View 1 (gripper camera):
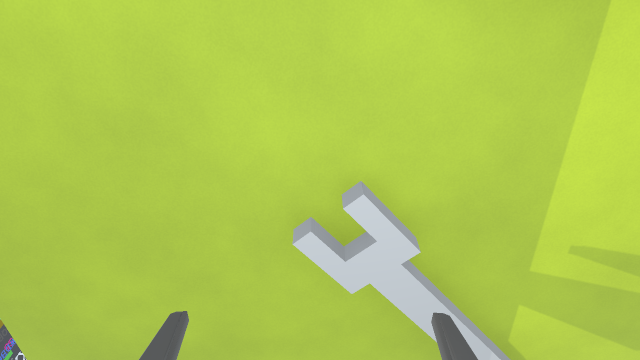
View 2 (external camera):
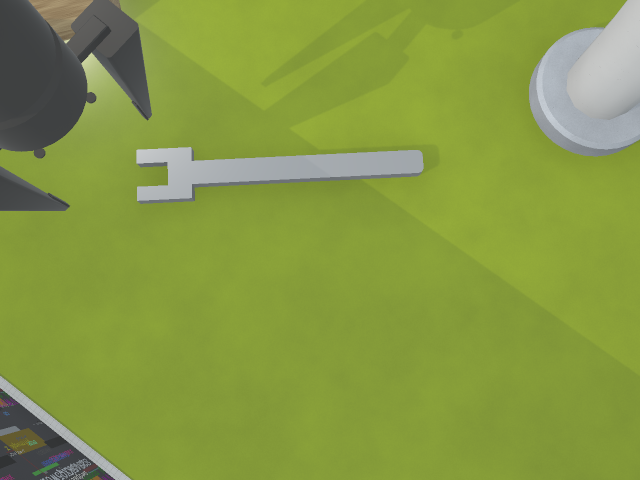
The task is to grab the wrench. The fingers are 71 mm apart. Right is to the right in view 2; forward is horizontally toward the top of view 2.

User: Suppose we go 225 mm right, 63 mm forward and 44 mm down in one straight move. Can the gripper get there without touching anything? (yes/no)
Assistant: yes
